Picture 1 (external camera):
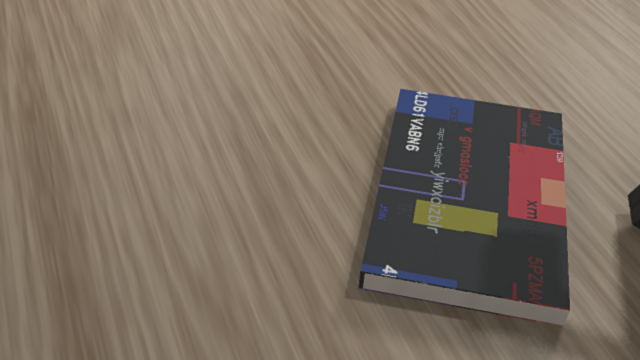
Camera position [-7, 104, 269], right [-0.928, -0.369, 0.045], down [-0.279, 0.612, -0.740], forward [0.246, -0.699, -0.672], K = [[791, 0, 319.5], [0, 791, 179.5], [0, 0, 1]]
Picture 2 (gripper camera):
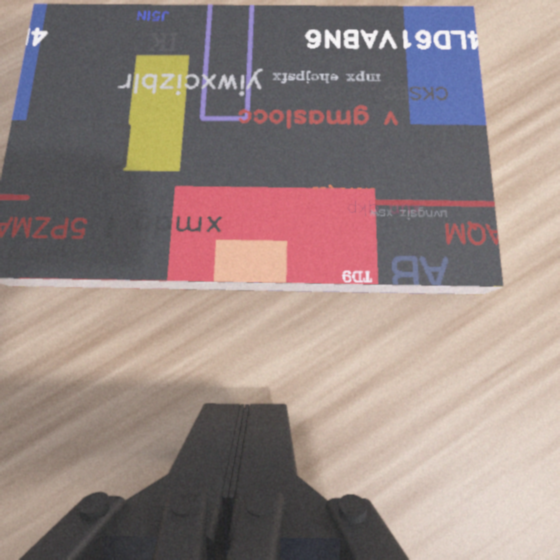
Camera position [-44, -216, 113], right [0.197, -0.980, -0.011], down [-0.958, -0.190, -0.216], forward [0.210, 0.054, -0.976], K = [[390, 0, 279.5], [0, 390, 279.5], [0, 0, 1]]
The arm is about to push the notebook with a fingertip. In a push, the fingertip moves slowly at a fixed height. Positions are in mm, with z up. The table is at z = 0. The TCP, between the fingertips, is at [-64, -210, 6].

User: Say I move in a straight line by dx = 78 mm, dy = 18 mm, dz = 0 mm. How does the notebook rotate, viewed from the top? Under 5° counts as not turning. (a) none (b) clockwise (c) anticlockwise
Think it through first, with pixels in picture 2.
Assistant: The push goes from [245, 435] to [244, 156].
In picture 2, it goes mostly up.
The center of mass is at [248, 143].
The push's line passes through the center of mass.
Pushing up, through the center of mass, slides it with almost no turn.
Answer: a

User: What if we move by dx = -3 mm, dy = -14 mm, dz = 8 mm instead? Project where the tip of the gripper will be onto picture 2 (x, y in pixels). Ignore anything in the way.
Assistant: [297, 466]

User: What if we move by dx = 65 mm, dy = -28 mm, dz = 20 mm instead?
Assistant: [409, 190]

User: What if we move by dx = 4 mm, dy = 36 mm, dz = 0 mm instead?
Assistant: [116, 391]
